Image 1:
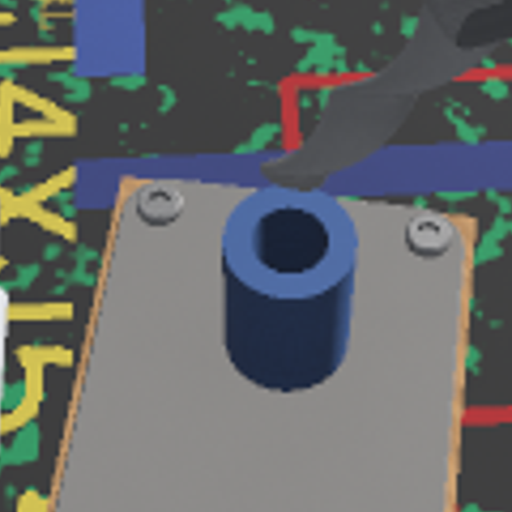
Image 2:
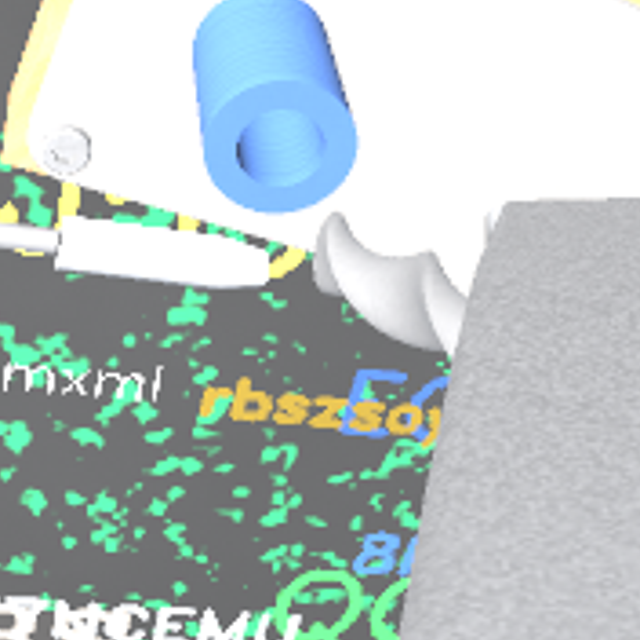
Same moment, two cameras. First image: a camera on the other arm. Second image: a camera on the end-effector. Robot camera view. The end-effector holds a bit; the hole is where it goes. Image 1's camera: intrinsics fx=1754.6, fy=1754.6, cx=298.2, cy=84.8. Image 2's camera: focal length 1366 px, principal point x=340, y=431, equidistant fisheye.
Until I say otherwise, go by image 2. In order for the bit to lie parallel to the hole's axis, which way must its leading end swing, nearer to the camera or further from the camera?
nearer
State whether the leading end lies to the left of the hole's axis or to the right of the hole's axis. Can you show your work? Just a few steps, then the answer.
Leading end at x=331, y=252, hole at x=280, y=148
Gap along the axis ≈ 19.1 mm
Pushed straight in, it lands at x=308, y=155
Its miss has a component of 25.2 px to the right
Scale that way ≈ 8.92 px/mm
Offset = 25.2 / 8.92 = 2.8 mm
So: right
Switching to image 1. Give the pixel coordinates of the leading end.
x=292, y=175
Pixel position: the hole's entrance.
x=290, y=240
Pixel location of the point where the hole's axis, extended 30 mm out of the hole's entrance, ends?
x=295, y=98
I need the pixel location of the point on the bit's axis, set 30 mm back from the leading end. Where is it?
x=418, y=61
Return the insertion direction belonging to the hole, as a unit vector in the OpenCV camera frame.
[-0.02, 0.61, 0.79]
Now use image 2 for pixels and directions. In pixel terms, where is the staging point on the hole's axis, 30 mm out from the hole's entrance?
x=315, y=311
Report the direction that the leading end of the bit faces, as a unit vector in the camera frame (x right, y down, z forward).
[-0.38, -0.31, 0.87]
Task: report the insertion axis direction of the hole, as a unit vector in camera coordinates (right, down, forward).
[-0.14, -0.67, 0.73]
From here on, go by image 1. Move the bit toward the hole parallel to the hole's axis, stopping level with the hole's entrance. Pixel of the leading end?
x=288, y=261
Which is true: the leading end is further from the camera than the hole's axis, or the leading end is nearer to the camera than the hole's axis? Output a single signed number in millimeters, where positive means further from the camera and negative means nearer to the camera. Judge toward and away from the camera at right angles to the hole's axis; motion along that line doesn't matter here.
-3.3
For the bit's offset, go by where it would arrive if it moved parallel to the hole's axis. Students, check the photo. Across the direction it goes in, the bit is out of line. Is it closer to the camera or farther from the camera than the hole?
Closer
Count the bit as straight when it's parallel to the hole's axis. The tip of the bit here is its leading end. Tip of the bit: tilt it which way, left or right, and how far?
25° to the right
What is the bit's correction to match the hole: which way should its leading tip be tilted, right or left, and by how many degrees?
Right, 25 degrees
